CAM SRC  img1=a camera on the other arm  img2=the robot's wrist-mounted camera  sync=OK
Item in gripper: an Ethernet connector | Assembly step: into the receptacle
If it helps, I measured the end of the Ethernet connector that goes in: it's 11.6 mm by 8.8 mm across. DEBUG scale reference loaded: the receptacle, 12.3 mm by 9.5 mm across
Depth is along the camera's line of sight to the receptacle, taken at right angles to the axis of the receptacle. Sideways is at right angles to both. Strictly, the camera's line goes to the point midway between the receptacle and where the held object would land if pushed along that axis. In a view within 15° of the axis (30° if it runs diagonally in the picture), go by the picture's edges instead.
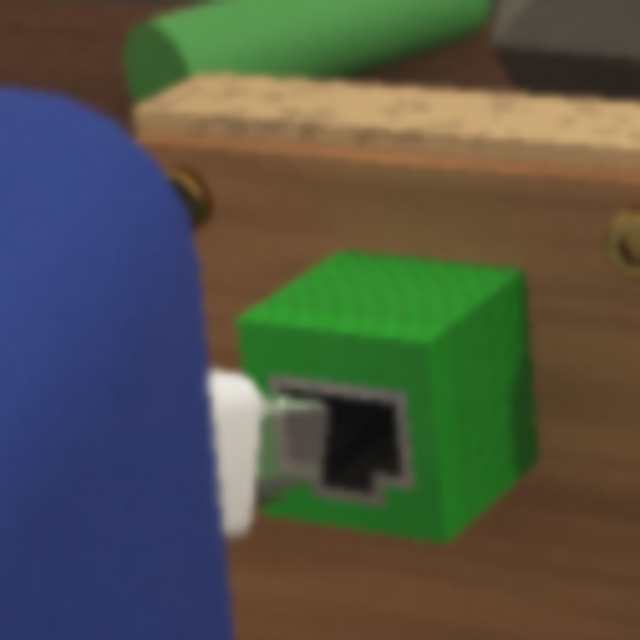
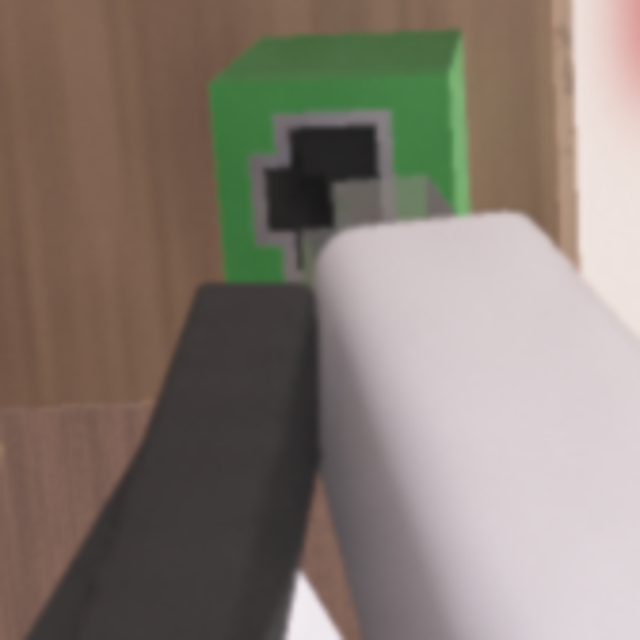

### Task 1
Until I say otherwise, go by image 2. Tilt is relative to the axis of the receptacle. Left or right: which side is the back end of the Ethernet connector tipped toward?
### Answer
Right
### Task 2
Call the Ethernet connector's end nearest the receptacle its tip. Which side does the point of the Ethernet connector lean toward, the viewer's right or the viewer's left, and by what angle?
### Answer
The viewer's left, 17°
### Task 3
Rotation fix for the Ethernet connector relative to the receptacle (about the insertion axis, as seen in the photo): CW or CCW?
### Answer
CCW
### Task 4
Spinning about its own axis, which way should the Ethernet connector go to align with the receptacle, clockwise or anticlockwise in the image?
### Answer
It should go anticlockwise.
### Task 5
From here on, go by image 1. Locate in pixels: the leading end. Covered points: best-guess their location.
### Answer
[269, 431]
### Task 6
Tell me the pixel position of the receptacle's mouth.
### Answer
[341, 431]
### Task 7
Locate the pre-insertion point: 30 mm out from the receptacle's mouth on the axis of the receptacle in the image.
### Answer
[158, 571]
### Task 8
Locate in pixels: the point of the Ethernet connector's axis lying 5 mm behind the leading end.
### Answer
[238, 436]
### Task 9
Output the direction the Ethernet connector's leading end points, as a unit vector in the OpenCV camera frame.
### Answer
[0.45, -0.19, 0.87]
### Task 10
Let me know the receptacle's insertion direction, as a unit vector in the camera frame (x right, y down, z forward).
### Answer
[0.47, -0.47, 0.75]
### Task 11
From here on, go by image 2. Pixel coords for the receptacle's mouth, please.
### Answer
[337, 197]
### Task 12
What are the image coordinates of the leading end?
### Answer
[380, 254]
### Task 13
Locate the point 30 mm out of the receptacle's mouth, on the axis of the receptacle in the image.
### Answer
[251, 378]
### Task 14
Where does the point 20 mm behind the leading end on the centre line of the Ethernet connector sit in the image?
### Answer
[450, 389]
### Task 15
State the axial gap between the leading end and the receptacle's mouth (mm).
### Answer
12
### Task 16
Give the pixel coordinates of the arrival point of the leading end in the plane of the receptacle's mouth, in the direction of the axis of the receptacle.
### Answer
[398, 198]
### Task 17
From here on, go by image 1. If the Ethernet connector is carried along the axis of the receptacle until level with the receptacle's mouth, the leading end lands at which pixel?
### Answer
[338, 380]
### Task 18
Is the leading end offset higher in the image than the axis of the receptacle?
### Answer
Yes
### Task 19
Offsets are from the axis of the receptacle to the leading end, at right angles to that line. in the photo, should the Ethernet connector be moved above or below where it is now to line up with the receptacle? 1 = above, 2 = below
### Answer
2
